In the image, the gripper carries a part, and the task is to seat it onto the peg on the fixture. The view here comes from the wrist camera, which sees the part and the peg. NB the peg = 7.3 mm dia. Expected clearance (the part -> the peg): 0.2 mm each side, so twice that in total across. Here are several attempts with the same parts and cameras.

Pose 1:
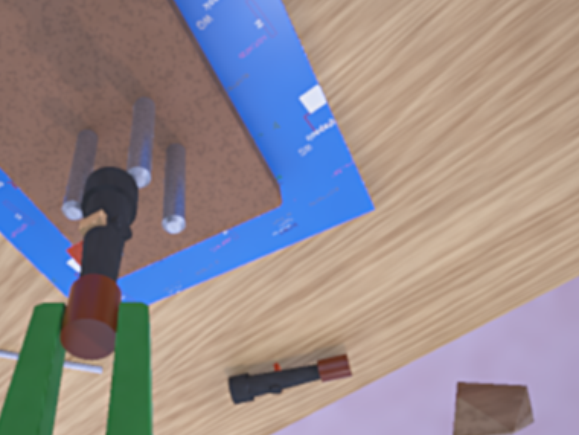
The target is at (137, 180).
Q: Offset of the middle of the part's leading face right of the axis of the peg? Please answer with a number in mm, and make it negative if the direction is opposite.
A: -7
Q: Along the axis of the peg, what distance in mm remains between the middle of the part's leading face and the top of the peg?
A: 4 mm

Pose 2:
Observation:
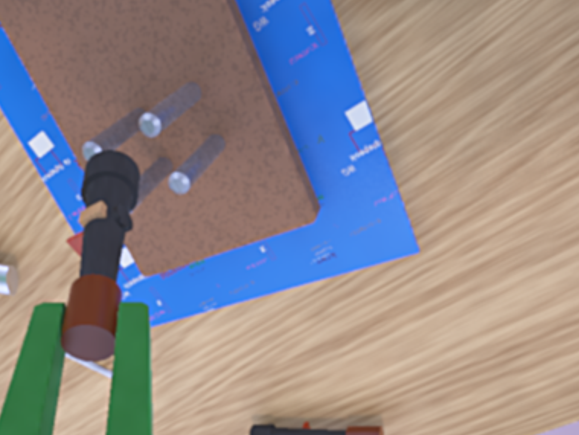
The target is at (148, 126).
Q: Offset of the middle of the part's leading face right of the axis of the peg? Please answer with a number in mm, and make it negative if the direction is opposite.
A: -1
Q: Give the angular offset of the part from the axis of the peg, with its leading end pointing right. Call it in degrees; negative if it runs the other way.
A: -18
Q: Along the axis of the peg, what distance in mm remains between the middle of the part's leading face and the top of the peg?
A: 26 mm
